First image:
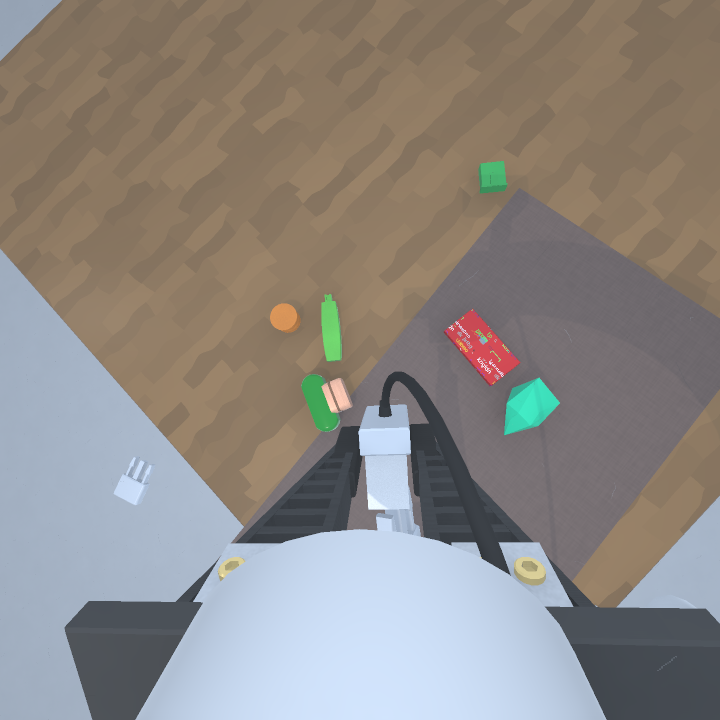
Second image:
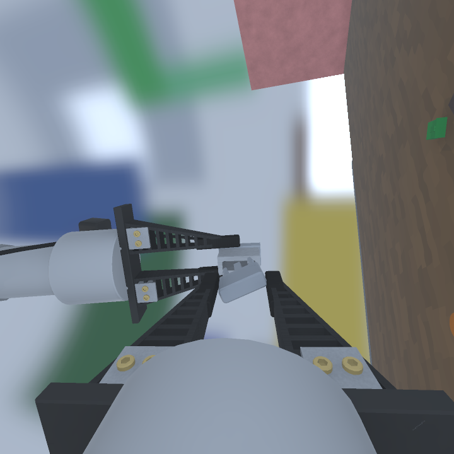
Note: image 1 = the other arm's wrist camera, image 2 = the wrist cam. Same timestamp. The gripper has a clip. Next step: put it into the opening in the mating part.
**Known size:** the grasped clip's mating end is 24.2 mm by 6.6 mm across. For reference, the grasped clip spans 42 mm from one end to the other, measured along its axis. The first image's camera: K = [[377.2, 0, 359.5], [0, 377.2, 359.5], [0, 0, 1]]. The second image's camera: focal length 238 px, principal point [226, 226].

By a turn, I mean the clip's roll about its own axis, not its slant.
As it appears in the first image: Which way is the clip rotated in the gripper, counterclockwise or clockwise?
clockwise
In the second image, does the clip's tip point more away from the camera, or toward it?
away
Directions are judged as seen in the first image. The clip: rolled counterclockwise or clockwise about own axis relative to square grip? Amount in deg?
clockwise, 21 degrees
